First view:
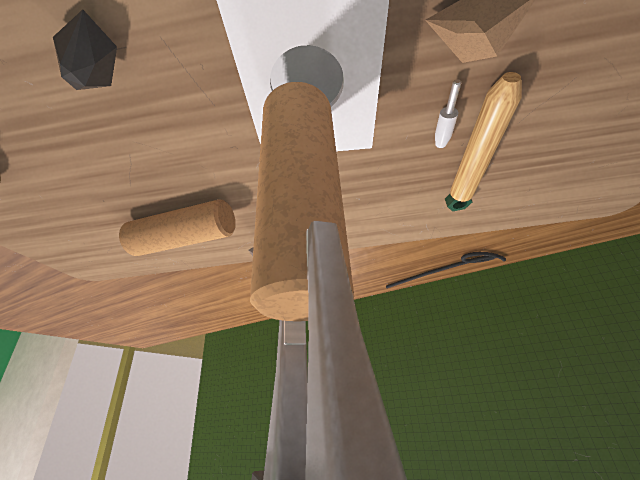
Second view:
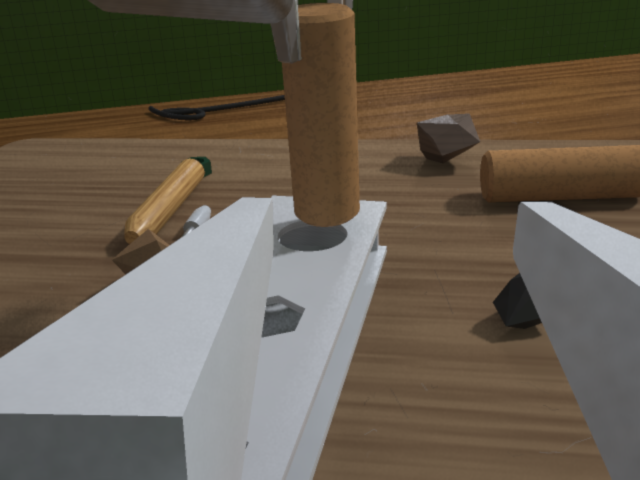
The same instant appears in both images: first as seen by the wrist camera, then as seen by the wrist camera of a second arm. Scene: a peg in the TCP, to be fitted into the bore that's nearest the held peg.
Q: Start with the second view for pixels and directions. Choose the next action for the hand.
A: Tilt the peg's rear end 2 degrees to the far side, pivoting on its tip. Shift the peg 6.7 mm left and 5.5 mm to the near side. Then slide it straight in.
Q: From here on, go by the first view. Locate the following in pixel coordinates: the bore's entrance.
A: (307, 84)
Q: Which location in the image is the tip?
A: (297, 111)
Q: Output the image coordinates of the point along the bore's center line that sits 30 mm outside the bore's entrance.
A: (310, 136)
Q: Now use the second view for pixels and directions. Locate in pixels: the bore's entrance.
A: (312, 234)
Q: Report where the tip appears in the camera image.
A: (327, 213)
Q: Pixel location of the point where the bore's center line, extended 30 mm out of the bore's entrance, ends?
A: (308, 167)
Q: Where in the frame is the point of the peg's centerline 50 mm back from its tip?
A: (320, 97)
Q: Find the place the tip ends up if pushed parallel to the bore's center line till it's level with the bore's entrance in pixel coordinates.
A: (327, 227)
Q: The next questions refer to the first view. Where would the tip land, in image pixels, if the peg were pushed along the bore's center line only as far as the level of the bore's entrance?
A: (297, 101)
